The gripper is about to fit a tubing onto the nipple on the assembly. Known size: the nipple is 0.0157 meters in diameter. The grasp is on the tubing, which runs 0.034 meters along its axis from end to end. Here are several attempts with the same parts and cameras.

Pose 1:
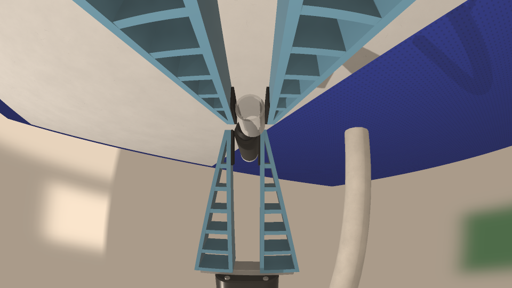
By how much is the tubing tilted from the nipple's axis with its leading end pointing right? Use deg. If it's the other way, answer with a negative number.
2

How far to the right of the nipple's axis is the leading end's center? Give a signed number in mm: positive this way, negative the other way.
6.0

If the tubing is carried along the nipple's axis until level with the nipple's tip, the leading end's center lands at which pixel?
(252, 126)

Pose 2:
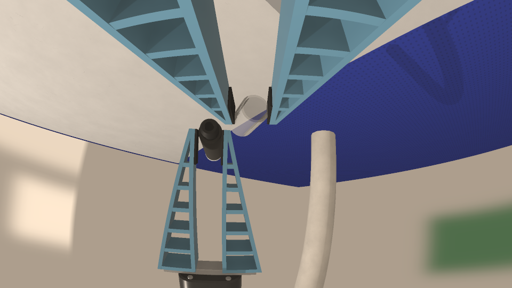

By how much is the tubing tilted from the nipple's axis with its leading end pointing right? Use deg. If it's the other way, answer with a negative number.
-11

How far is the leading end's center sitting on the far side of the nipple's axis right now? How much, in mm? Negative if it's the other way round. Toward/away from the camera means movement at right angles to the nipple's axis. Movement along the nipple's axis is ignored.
0.9

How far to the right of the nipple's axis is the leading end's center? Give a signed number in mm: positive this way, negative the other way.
25.3

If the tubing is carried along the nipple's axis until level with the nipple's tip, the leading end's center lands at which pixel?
(241, 126)

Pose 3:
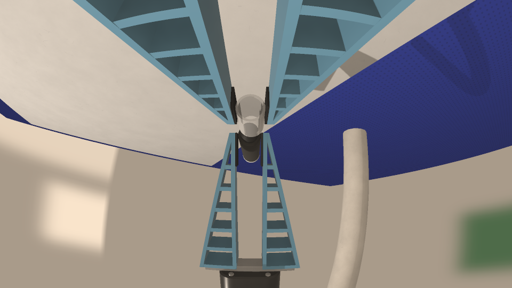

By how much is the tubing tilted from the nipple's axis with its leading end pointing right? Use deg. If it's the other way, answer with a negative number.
0

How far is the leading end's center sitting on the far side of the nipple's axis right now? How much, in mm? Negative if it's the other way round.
-0.3

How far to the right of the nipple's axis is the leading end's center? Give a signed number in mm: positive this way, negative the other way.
2.1

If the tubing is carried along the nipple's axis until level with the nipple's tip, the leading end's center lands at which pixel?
(251, 130)
